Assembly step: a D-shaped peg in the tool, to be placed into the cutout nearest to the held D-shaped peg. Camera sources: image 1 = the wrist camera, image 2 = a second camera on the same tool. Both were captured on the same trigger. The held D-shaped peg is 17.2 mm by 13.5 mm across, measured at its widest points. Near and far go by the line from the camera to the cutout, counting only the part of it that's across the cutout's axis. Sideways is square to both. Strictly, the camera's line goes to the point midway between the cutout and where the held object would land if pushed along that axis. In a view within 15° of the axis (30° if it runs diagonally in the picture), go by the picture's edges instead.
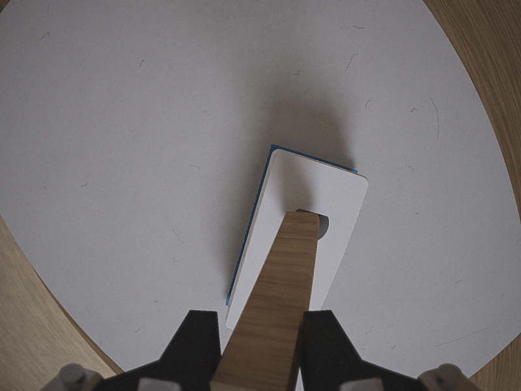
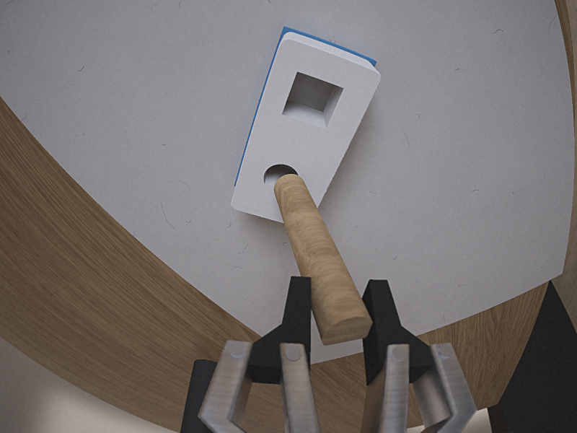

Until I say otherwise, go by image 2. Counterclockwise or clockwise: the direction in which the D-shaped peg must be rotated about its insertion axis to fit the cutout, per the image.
clockwise

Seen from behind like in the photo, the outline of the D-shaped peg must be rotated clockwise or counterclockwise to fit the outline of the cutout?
clockwise

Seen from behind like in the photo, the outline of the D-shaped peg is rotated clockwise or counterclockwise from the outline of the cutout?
counterclockwise

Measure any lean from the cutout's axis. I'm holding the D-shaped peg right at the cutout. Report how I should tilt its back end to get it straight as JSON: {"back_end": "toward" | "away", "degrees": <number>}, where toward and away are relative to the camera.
{"back_end": "away", "degrees": 7}

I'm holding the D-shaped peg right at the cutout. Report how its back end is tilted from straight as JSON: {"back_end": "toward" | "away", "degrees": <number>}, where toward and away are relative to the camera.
{"back_end": "toward", "degrees": 7}

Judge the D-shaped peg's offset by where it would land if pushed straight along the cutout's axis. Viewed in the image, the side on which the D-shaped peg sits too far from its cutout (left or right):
Right

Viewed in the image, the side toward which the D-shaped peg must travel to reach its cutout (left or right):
Left

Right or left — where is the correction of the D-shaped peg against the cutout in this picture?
Left

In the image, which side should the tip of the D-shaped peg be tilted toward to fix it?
Right

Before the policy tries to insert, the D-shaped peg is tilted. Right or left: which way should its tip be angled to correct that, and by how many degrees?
Right, 13 degrees

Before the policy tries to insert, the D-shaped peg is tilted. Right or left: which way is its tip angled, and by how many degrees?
Left, 13 degrees

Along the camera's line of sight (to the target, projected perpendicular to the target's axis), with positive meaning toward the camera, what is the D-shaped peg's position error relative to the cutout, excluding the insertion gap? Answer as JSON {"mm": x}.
{"mm": -2.3}

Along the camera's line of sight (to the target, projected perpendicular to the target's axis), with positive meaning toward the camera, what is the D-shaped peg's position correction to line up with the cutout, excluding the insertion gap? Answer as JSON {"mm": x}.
{"mm": 2.3}

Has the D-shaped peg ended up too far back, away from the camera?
Yes
